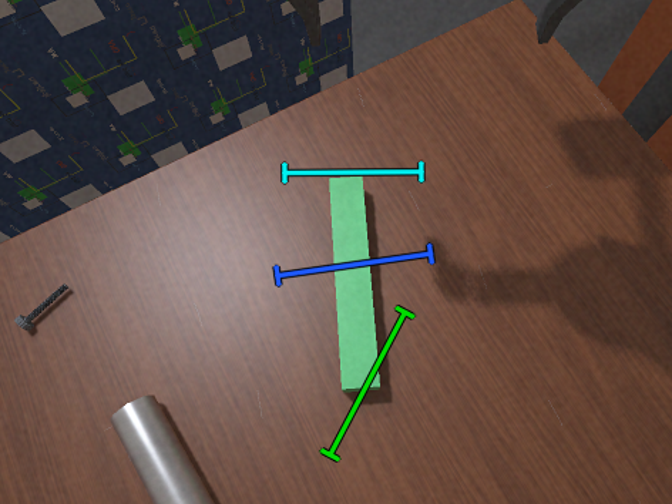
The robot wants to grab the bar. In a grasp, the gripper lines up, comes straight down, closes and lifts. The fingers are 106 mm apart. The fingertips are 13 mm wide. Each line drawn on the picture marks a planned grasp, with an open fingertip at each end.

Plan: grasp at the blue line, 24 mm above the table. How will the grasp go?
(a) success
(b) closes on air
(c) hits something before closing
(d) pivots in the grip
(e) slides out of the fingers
b
